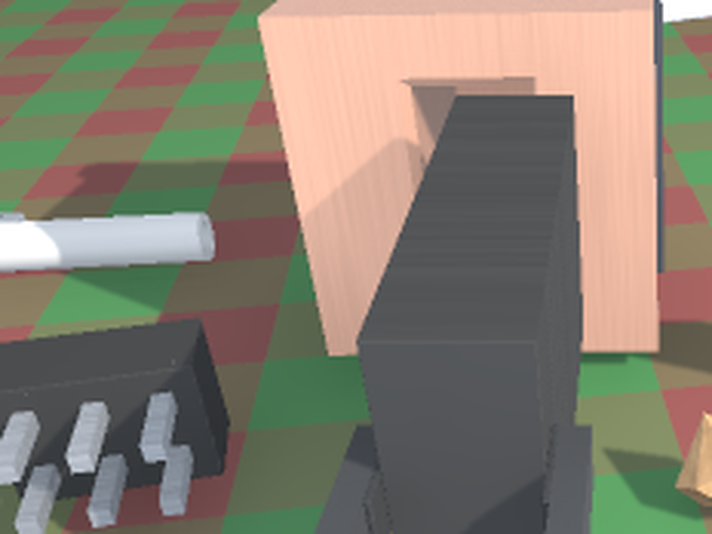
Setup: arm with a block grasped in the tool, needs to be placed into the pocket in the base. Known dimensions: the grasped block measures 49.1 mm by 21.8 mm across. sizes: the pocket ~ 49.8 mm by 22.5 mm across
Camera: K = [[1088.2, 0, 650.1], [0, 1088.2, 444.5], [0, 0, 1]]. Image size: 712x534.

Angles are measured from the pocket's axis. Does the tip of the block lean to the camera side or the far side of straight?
It leans to the camera side, by 2.0°.
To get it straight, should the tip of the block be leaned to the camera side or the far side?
Lean it 2.0° to the far side.
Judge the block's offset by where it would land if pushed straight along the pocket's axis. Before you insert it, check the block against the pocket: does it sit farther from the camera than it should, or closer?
Closer
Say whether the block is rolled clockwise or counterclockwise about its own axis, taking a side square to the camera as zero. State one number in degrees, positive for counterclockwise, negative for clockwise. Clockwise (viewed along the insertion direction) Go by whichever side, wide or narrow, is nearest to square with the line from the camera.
+14.6
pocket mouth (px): (480, 210)
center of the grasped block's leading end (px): (524, 218)
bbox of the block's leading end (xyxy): [455, 95, 583, 326]
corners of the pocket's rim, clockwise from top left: (408, 89), (525, 87), (543, 317), (441, 319)
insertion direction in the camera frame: [0.00, -0.57, 0.82]
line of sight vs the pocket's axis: 24.1°
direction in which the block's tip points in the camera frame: [0.00, -0.60, 0.80]
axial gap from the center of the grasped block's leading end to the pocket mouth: 8.9 mm
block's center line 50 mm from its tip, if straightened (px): (494, 343)
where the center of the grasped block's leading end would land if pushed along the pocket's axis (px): (528, 201)
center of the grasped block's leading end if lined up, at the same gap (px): (474, 228)
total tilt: 2.2°
